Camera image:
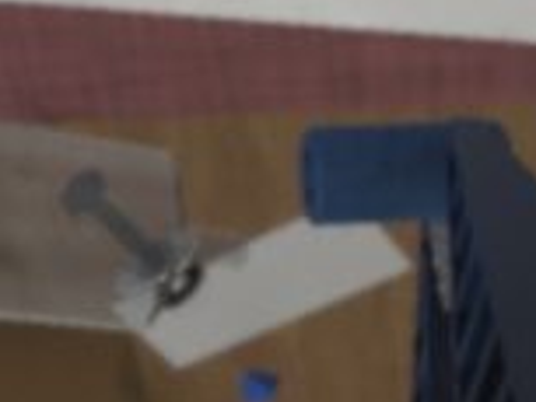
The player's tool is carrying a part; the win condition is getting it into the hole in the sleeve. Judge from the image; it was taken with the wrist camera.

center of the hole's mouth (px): (309, 176)
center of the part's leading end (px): (242, 251)
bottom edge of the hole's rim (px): (310, 205)
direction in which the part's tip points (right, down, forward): [0.87, 0.19, 0.45]
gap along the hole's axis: 8.3 mm
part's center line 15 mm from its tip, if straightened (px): (114, 258)
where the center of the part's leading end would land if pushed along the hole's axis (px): (311, 247)

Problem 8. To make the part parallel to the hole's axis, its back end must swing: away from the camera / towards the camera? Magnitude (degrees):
15° away

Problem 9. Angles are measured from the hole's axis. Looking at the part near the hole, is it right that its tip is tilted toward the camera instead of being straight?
No

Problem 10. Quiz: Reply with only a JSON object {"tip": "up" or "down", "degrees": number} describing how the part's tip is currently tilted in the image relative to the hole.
{"tip": "down", "degrees": 10}

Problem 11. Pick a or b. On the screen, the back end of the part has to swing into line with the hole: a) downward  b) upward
a
